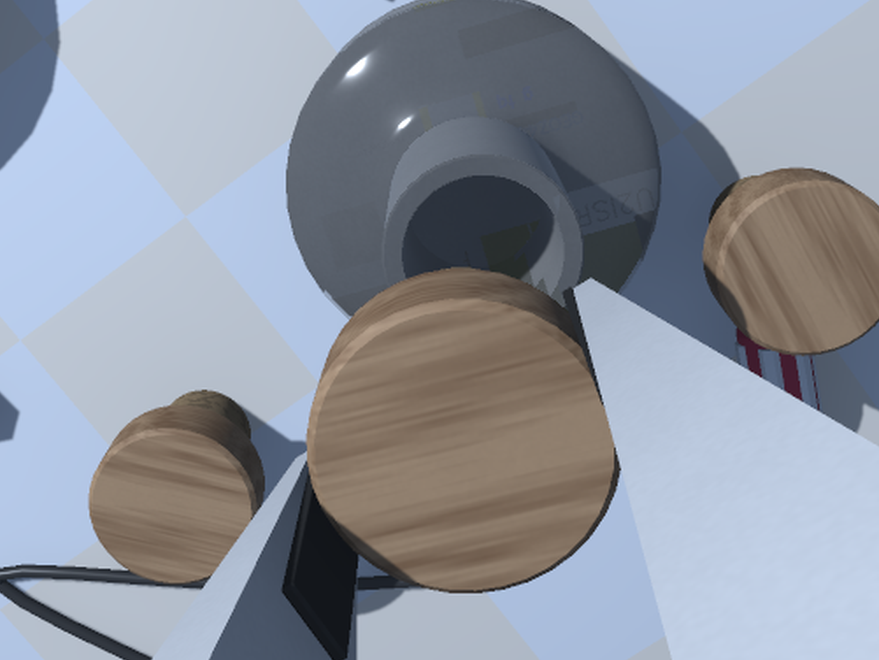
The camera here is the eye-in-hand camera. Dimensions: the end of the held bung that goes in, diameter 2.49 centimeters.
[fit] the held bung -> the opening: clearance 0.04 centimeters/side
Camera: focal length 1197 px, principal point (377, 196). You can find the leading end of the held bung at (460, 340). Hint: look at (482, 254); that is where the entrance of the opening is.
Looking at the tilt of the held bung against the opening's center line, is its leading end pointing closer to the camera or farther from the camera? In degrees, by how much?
Farther, 1 deg
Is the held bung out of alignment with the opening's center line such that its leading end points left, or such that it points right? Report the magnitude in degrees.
Right, 1 deg
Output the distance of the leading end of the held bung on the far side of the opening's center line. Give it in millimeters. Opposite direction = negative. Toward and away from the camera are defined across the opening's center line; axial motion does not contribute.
5.5
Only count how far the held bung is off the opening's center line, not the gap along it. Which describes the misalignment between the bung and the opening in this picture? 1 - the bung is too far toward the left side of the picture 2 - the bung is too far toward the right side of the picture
1
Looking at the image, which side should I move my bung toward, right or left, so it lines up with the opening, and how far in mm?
Right, 4.7 mm
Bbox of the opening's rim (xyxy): [402, 175, 563, 330]
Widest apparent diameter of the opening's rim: 162 px
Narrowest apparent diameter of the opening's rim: 155 px
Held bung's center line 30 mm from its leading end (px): (462, 424)
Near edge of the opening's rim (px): (474, 175)
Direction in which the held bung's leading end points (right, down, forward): [0.06, -0.21, 0.98]
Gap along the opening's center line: 23.4 mm
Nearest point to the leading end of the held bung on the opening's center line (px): (490, 299)
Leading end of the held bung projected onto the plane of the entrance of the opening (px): (457, 290)
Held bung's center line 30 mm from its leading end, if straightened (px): (467, 427)
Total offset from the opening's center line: 7.3 mm
